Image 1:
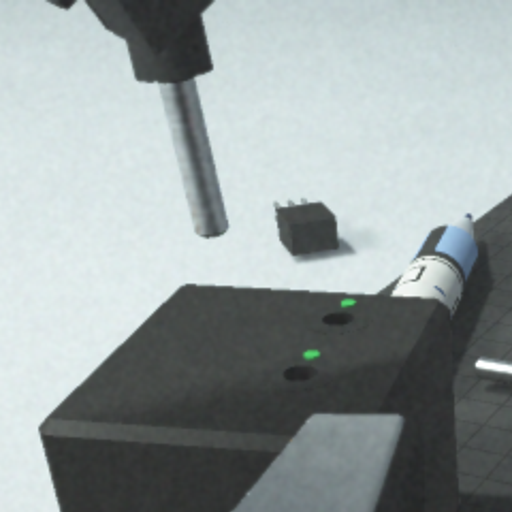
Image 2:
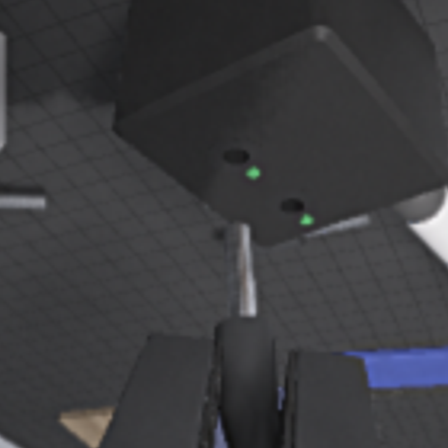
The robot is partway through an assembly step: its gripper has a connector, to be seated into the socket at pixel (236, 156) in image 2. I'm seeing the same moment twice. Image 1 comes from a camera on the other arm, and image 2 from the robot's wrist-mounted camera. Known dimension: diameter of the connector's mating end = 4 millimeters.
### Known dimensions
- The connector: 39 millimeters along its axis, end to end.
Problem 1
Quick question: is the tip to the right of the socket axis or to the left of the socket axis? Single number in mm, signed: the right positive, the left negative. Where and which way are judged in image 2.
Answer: 0.2

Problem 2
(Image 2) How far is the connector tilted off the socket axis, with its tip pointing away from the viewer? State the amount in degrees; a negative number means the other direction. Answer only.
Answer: 2.2

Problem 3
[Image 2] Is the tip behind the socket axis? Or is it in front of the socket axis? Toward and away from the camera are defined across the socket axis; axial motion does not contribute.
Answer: in front

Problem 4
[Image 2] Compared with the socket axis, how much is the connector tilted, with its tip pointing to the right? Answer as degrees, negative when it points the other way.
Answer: -4.9
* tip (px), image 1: (213,234)
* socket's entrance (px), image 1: (300,373)
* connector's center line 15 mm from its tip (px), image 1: (181,102)
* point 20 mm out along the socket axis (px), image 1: (281,224)
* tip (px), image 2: (235,227)
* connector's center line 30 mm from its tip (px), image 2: (249,407)
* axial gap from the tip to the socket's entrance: 21.1 mm
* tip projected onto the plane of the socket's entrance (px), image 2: (238,122)
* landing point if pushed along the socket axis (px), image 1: (238,395)
